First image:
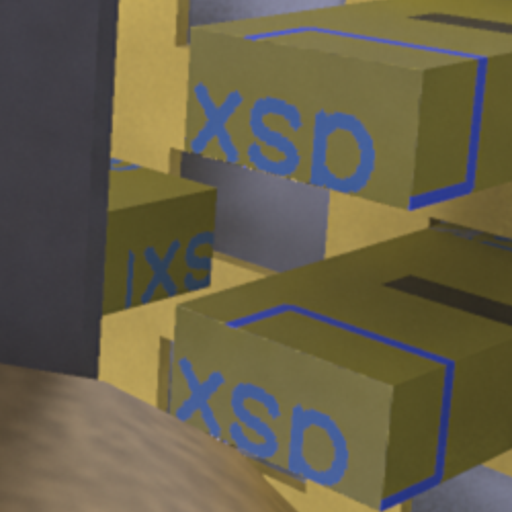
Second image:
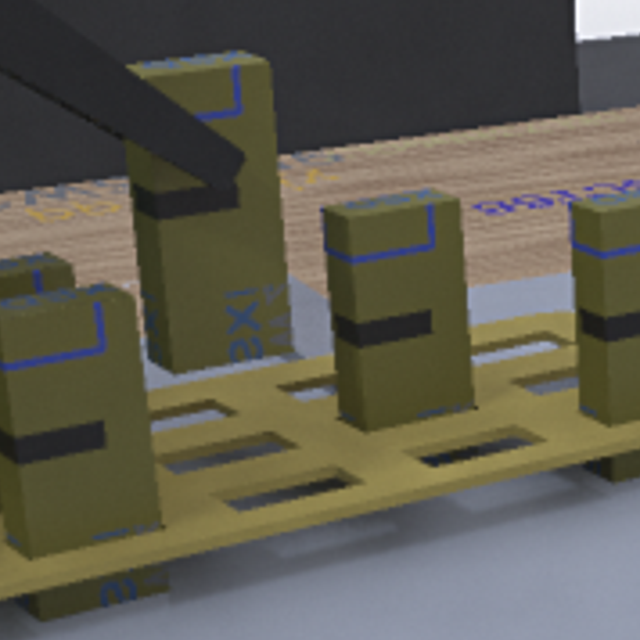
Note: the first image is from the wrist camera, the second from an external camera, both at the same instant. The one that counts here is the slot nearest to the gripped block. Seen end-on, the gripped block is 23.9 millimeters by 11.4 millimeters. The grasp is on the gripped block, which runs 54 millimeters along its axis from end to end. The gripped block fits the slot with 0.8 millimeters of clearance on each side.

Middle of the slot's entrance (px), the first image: (242, 217)
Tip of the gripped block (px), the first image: (136, 212)
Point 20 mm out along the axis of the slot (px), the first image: (130, 247)
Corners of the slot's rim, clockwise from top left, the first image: (169, 146), (330, 190), (321, 294), (164, 241)
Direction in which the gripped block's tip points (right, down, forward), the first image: [0.79, -0.13, 0.59]
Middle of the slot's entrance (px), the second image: (225, 452)
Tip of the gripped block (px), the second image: (221, 356)
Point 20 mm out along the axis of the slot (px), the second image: (214, 349)
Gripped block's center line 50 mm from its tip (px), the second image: (195, 85)
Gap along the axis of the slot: 19.9 mm
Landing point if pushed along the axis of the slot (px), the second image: (232, 458)
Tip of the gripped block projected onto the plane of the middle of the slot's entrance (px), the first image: (248, 184)
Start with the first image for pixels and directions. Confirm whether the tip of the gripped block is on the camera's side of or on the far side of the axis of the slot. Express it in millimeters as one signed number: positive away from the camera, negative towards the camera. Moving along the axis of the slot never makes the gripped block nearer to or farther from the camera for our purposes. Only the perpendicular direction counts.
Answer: -2.4
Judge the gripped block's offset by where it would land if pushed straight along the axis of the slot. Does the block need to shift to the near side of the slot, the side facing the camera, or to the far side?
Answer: far
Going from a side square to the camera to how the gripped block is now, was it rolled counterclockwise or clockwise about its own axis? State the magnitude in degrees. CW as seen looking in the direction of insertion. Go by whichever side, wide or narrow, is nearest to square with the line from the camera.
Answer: Clockwise, 22°
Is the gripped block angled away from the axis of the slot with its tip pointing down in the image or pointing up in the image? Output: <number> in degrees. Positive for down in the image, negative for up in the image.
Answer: 1
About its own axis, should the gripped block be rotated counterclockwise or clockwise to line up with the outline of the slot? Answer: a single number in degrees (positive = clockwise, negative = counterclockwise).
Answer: 0
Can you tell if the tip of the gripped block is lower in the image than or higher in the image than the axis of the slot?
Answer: Higher
